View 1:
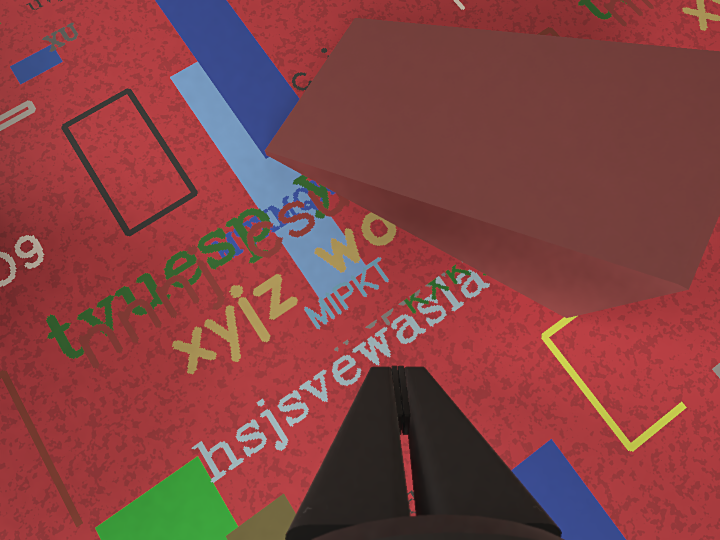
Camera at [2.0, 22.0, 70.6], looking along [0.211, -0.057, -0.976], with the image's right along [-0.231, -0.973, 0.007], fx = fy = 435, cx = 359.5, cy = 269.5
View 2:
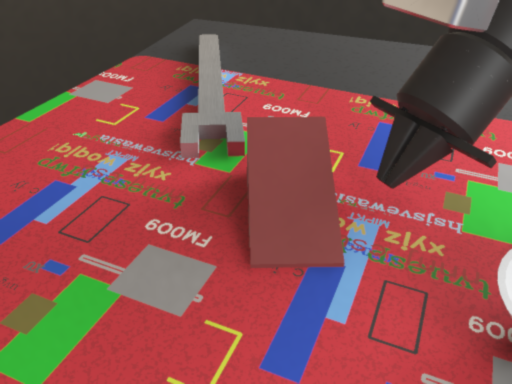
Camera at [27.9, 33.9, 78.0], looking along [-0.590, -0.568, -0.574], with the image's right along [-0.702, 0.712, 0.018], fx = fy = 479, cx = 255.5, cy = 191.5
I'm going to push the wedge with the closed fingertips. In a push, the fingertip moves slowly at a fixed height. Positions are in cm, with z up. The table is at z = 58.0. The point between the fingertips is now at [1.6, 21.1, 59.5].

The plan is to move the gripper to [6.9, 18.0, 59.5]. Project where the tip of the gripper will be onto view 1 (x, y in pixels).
[456, 159]

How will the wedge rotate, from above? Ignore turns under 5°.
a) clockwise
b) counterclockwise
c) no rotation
a

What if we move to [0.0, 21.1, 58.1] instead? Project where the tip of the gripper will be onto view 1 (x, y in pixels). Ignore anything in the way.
[407, 432]
